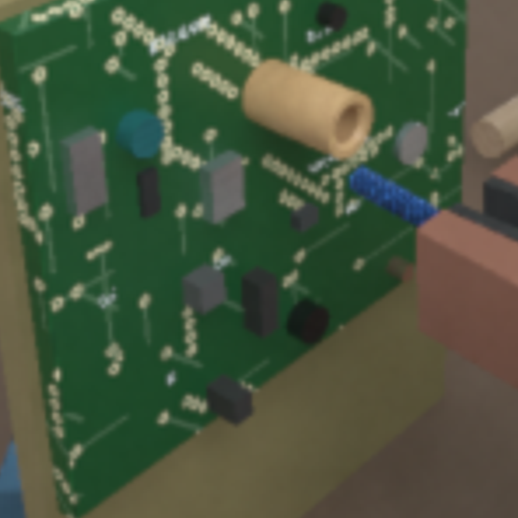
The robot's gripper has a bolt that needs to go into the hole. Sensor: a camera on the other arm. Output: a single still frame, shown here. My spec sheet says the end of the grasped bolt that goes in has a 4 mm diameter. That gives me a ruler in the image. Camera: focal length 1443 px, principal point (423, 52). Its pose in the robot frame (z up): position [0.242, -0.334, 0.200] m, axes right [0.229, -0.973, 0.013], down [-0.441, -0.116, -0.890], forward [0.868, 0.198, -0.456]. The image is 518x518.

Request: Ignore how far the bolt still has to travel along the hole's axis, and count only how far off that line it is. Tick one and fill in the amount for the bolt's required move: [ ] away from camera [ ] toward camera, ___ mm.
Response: Toward camera, 4.1 mm

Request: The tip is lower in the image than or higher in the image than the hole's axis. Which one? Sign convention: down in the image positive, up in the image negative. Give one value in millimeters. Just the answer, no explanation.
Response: +6.4

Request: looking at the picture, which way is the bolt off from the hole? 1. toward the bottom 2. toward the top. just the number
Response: 1

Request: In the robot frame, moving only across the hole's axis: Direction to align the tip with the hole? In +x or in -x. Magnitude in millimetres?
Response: +x, 0.7 mm

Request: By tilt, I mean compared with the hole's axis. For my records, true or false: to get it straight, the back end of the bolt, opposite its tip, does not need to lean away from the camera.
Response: True

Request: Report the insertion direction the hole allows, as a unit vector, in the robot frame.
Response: [0.43, 0.91, 0.00]

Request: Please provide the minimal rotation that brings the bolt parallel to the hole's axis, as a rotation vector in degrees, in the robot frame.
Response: [-11, 5, -6]

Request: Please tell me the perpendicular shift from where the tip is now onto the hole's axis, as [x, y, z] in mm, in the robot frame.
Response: [0.7, -0.3, 7.6]
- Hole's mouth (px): (350, 126)
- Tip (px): (356, 177)
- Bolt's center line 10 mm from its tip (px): (413, 209)
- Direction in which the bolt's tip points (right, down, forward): [-0.83, -0.43, 0.36]
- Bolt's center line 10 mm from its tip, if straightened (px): (410, 201)
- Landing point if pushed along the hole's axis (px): (347, 173)
